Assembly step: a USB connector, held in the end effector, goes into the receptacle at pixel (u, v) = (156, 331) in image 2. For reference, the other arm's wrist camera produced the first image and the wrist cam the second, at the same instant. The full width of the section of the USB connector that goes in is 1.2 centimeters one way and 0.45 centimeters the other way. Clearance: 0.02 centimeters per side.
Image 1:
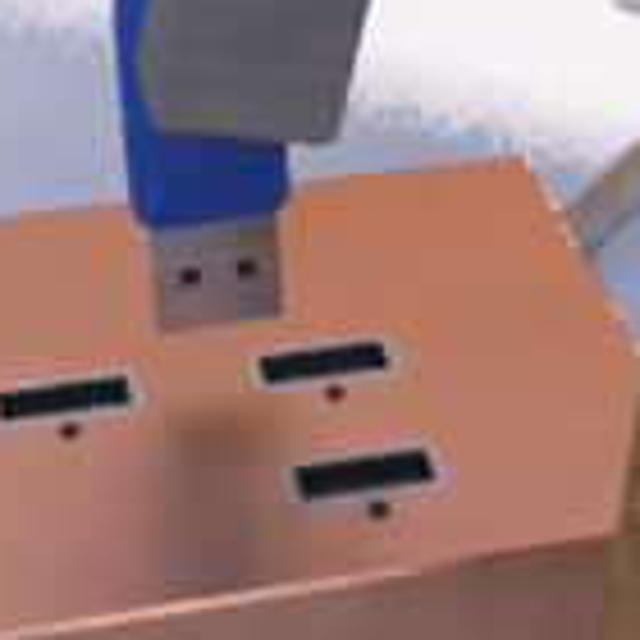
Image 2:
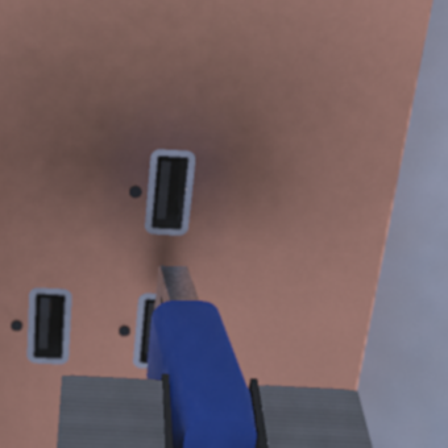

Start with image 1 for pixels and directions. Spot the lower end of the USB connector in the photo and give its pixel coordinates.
(218, 314)

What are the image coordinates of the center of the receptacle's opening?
(323, 363)

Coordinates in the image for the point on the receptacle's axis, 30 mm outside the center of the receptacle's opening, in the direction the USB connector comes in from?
(325, 87)

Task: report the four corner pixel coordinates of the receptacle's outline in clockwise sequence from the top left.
(256, 357), (380, 340), (392, 368), (265, 386)

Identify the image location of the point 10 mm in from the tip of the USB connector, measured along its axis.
(211, 220)

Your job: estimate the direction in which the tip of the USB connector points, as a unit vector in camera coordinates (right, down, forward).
[0.04, 0.95, 0.32]

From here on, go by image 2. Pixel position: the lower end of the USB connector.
(169, 300)

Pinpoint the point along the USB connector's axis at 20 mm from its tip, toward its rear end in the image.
(191, 378)

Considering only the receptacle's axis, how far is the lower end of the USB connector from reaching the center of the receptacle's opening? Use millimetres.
6.4 mm

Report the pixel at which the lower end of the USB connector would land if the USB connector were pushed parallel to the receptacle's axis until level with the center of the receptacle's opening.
(167, 278)

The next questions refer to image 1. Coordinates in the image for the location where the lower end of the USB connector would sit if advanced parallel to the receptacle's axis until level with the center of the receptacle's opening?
(219, 371)

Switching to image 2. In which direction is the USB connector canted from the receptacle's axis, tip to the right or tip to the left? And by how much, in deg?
5° left

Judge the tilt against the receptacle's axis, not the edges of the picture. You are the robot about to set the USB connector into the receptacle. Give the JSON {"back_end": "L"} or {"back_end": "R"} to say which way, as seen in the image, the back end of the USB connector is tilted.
{"back_end": "R"}

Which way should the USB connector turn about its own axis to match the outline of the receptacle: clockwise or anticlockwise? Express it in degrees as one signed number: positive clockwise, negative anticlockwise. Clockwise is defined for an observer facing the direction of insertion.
0

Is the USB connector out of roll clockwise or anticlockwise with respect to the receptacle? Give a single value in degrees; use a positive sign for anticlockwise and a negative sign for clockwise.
0

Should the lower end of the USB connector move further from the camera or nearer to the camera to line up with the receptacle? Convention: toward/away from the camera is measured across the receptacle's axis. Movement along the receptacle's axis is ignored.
Further

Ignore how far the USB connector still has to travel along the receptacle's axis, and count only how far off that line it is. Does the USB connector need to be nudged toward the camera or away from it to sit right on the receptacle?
Away from it

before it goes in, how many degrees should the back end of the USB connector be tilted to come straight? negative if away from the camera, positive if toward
-2°

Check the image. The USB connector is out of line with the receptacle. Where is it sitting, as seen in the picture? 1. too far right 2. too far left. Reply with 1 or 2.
1

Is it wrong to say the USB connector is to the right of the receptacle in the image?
No

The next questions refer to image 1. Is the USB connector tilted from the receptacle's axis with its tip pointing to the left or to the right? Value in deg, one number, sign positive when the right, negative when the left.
3

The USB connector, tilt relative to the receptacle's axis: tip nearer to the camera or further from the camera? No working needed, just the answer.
Nearer

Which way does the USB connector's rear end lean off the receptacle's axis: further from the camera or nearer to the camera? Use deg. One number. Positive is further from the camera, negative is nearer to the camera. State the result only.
4

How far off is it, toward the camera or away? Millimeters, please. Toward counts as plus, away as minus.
+1.0 mm

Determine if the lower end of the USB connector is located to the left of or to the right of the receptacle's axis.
Left

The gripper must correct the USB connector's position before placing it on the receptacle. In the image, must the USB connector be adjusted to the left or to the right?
To the right
